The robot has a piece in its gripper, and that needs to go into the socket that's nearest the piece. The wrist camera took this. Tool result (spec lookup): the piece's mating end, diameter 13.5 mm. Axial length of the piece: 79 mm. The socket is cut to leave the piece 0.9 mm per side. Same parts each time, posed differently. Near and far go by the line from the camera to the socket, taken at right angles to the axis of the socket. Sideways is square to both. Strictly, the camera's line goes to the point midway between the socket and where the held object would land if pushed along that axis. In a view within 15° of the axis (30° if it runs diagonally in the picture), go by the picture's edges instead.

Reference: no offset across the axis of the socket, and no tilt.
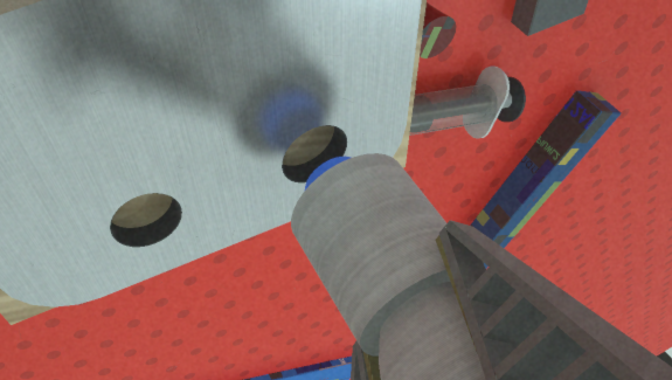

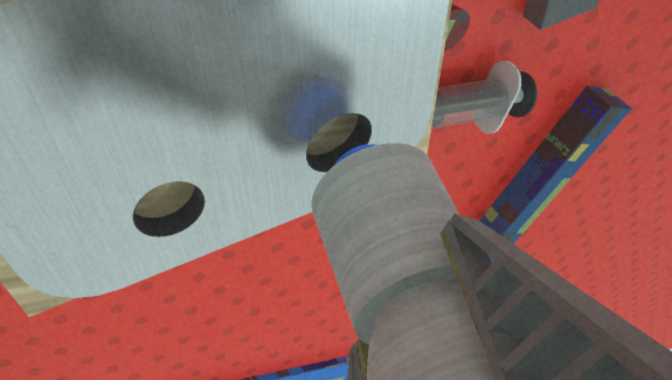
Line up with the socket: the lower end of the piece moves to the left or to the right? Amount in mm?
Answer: 0.8 mm left
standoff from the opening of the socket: 7.7 mm
